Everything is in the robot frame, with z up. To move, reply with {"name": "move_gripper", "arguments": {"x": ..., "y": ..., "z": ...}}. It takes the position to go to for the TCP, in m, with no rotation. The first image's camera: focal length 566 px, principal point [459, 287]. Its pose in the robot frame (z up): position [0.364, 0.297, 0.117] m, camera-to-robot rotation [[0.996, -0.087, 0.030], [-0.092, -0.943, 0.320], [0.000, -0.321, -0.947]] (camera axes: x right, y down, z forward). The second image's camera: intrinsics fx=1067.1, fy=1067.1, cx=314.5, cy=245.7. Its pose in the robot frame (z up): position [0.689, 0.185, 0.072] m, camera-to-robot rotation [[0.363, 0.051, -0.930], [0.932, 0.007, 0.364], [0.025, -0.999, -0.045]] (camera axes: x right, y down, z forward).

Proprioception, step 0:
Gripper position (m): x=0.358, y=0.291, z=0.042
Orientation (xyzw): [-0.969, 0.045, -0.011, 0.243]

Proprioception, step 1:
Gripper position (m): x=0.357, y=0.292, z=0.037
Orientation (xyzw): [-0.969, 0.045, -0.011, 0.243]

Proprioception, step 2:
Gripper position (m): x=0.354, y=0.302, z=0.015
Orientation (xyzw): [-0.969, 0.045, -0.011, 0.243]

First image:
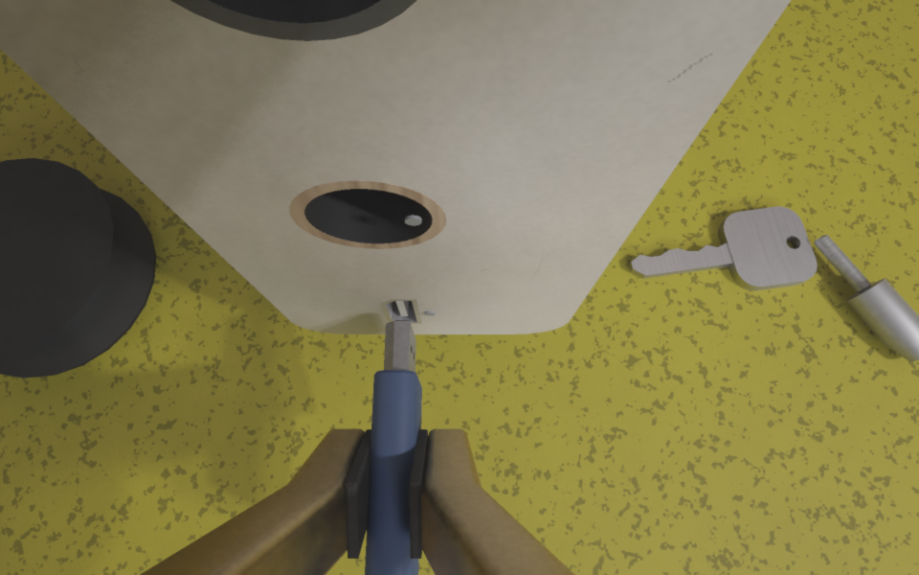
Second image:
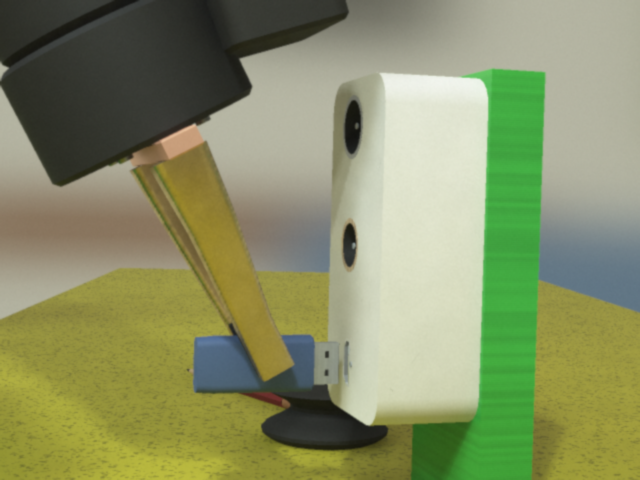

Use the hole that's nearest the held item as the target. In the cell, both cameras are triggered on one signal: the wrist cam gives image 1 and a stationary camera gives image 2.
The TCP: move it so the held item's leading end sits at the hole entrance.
{"name": "move_gripper", "arguments": {"x": 0.354, "y": 0.305, "z": 0.015}}
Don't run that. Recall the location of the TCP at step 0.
x=0.358, y=0.291, z=0.042
